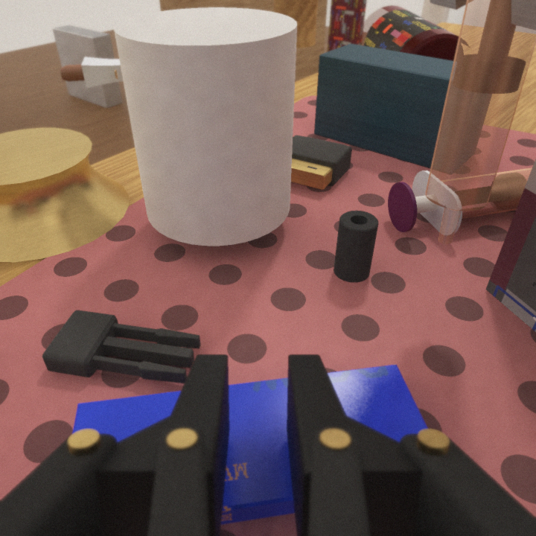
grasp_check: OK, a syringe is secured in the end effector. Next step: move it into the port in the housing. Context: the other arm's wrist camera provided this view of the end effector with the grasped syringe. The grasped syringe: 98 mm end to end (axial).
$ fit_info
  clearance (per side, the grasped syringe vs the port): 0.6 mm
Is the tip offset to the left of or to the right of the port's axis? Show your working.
Tip at (444, 241), port at (359, 219)
Gap along the axis ≈ 4.5 mm
Pushed straight in, it lands at (441, 253)
Its miss has a component of 87.2 px to the right
Scale that way ≈ 3.23 px/mm
Offset = 87.2 / 3.23 = 27.0 mm
Final answer: right
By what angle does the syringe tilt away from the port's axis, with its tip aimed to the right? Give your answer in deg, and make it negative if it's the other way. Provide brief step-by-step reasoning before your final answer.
Tip at (444, 241)
50 mm back along its center line: (490, 62)
If it were straight, that would be at (495, 65)
The difference has a component of 4.1 px to the left
At about 4.55 px/mm, that's 4.1 / 4.55 = 0.9 mm
Its back end leans asin(0.9 / 50) = 1° that way, so its tip points to the right
Final answer: 1
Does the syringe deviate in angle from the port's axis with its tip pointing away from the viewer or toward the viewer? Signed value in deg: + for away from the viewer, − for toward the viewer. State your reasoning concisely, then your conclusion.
Tip at (444, 241)
50 mm back along its center line: (490, 62)
If it were straight, that would be at (495, 65)
The difference has a component of 3.4 px away from the viewer
At about 1.11 px/mm, that's 3.4 / 1.11 = 3.1 mm
Its back end leans asin(3.1 / 50) = 4° that way, so its tip points toward the viewer
Final answer: -4
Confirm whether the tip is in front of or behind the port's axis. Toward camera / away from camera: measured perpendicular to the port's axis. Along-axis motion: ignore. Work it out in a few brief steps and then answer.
Tip at (444, 241), port at (359, 219)
Gap along the axis ≈ 4.5 mm
Pushed straight in, it lands at (441, 253)
Its miss has a component of 18.4 px toward the viewer
Scale that way ≈ 1.69 px/mm
Offset = 18.4 / 1.69 = 10.9 mm
Final answer: in front
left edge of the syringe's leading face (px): (438, 240)
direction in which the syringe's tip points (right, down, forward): [0.00, 0.83, 0.56]
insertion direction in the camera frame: [0.01, 0.79, 0.61]
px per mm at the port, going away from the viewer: 1.6
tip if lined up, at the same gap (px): (360, 208)
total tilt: 4°
